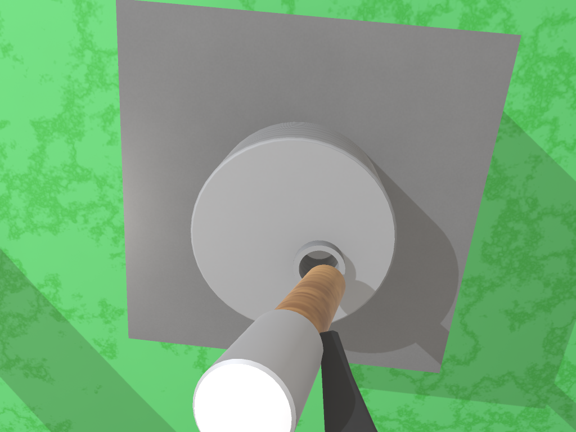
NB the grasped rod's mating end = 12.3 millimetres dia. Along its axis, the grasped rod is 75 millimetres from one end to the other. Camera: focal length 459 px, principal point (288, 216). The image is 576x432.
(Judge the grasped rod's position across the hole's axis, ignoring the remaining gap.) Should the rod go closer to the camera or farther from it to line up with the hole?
Closer

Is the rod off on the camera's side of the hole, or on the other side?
the other side

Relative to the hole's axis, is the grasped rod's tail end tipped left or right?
left

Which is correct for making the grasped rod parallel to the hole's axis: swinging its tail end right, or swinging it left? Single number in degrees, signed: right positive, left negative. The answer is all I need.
9

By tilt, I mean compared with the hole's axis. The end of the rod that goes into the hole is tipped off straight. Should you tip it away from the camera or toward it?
toward
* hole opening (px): (319, 269)
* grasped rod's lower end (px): (324, 285)
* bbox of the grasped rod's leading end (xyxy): [304, 264, 345, 305]
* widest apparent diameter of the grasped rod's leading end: 42 px
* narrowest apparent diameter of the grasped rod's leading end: 40 px
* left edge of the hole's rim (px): (298, 269)
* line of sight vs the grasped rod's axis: 16°
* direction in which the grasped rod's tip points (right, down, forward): [0.23, -0.09, 0.97]
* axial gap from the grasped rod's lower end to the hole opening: 8 mm
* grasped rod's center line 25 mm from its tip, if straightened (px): (325, 334)
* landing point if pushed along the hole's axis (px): (324, 273)
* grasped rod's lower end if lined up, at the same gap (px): (319, 281)
